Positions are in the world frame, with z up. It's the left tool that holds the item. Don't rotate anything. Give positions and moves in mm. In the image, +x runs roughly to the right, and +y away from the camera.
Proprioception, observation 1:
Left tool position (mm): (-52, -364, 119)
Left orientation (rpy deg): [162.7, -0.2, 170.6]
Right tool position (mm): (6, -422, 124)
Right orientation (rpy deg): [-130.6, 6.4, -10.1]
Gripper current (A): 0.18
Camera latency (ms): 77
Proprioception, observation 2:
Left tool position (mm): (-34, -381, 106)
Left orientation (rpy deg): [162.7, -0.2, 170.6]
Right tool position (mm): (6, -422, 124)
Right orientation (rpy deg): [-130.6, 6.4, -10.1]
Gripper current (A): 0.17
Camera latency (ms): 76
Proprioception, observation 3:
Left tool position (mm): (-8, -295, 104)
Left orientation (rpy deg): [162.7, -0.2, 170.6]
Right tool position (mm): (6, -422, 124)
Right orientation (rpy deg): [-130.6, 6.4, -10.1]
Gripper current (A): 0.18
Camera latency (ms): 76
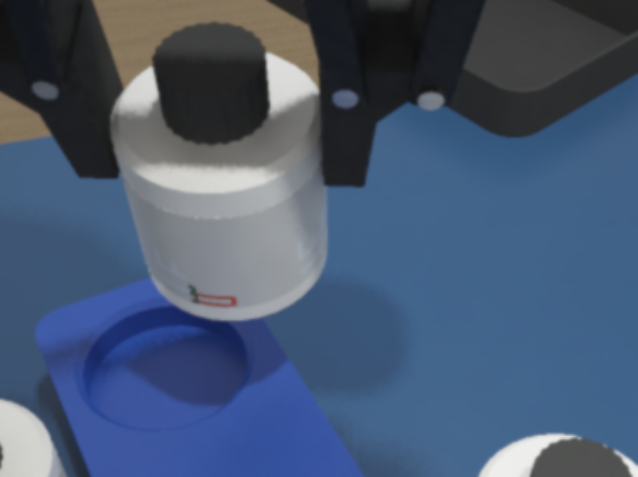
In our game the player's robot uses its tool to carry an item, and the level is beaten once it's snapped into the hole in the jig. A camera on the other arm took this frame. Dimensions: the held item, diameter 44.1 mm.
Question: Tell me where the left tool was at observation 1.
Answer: (-52, -364, 119)

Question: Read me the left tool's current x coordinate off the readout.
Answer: -8 mm

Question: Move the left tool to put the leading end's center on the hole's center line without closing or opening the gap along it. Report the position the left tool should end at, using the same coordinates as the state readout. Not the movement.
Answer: (-32, -290, 104)

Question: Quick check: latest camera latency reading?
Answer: 76 ms

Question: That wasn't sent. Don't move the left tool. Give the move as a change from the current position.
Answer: (0, 0, 0)
